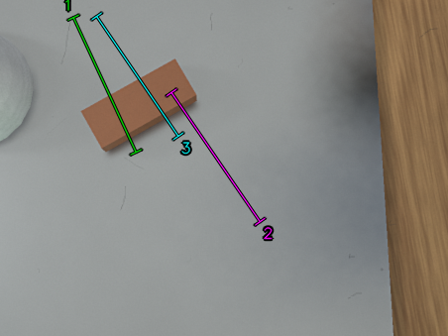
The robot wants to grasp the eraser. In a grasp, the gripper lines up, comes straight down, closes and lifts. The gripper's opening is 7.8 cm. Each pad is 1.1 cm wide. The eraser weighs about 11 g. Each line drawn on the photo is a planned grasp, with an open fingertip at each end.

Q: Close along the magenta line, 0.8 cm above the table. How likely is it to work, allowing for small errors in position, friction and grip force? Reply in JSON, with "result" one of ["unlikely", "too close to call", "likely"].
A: {"result": "unlikely"}
